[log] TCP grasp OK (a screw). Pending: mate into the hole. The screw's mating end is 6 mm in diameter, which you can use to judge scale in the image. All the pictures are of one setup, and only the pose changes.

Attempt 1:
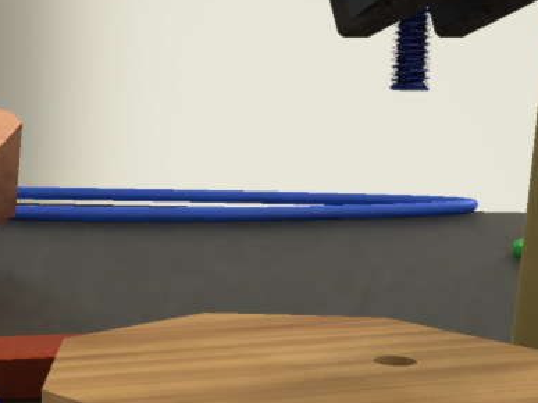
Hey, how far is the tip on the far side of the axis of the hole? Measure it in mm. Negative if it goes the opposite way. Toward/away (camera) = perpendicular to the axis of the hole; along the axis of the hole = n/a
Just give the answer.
0.0

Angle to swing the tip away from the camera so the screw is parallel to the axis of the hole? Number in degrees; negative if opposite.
0
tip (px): (409, 90)
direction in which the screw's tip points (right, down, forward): [-0.03, 0.98, 0.19]

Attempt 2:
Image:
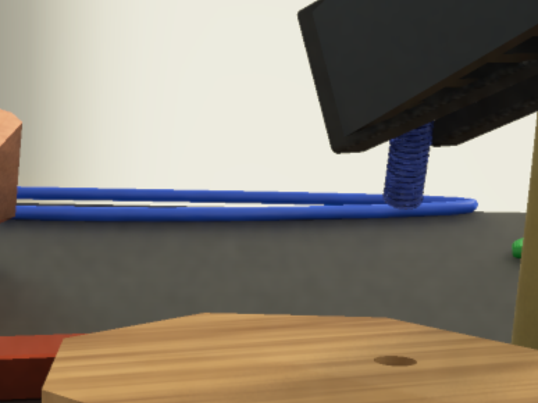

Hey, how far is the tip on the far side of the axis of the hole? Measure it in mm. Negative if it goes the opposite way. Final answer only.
-2.7

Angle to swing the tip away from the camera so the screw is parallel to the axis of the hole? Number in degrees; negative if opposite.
-22
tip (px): (402, 200)
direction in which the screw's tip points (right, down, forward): [-0.05, 0.84, 0.55]
